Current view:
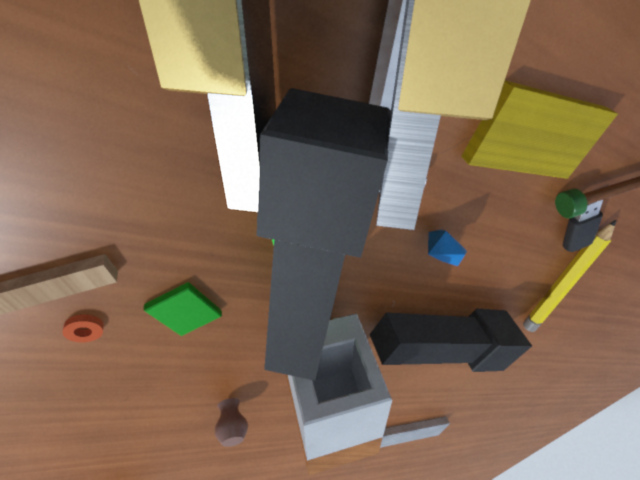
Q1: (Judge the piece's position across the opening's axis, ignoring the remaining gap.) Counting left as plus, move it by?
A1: -18.9 mm
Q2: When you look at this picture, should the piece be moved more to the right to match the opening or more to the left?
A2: right
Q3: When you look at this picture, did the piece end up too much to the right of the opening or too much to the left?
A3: left
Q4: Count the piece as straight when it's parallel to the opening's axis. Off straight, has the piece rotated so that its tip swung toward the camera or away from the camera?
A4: Toward the camera
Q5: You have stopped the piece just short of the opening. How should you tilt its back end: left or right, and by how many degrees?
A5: Left, 8.3°
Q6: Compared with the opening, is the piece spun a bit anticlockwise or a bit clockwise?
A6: clockwise
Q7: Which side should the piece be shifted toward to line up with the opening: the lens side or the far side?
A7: the lens side
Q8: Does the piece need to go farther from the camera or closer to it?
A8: Closer to the camera, by 1.5 mm.
